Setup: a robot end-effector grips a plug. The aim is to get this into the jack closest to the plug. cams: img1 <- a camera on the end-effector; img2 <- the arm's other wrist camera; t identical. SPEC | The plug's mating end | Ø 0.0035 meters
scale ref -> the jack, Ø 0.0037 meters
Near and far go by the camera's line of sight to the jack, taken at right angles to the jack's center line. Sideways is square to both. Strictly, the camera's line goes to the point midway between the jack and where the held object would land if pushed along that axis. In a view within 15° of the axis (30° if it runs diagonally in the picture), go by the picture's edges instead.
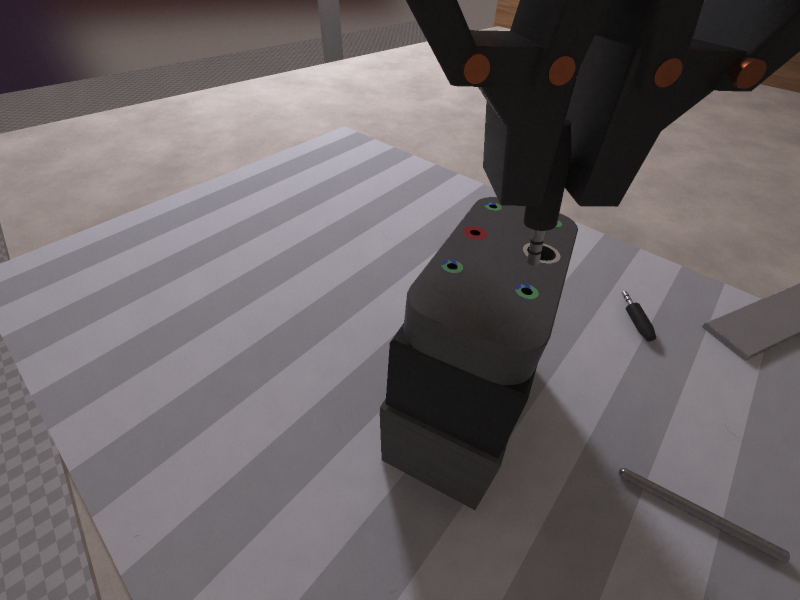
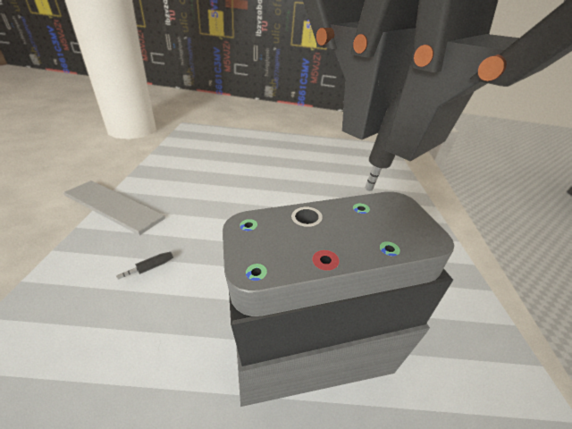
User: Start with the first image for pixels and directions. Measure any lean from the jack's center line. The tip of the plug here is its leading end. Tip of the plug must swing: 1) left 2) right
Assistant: 1
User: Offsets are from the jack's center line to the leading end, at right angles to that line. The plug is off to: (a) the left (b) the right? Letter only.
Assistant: a
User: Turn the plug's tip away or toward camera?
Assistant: toward
